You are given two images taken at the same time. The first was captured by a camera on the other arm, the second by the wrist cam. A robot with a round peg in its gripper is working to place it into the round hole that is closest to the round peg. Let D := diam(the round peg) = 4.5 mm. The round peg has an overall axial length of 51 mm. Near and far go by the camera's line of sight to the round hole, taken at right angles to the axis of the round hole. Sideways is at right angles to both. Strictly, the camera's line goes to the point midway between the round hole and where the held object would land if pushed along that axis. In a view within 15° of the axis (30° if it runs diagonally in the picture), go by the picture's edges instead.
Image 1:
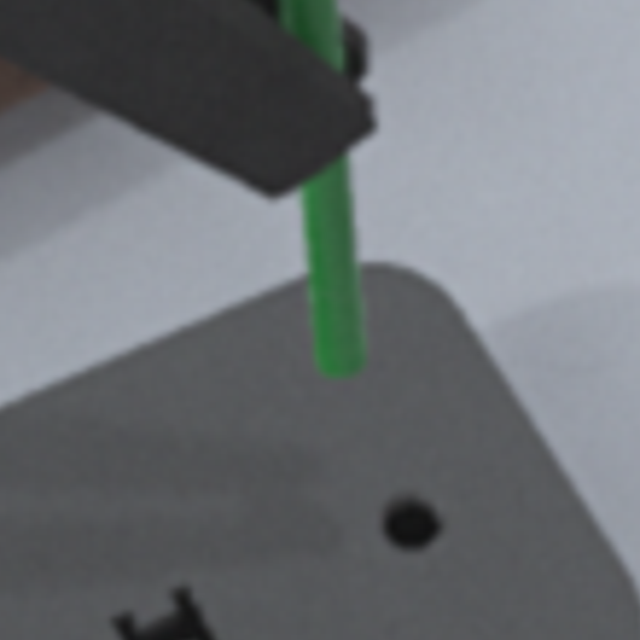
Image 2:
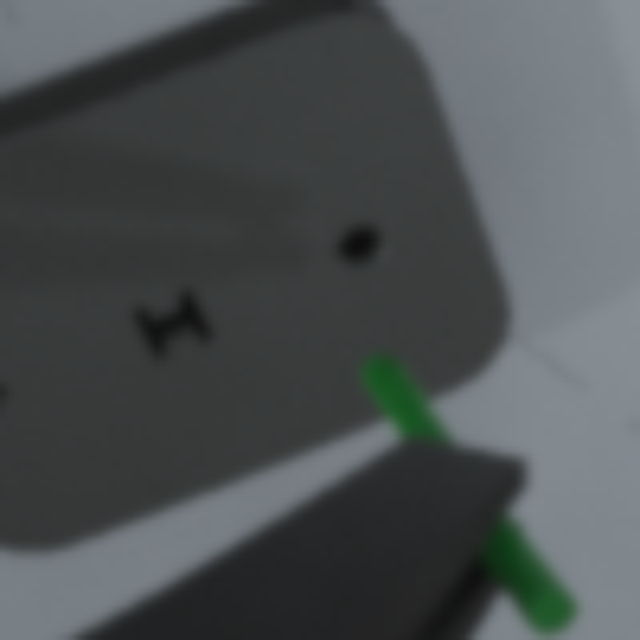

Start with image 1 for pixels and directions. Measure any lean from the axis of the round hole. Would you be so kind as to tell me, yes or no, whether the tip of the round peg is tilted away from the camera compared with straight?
No
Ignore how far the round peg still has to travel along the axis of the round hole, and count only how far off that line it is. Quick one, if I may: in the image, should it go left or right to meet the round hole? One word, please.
right
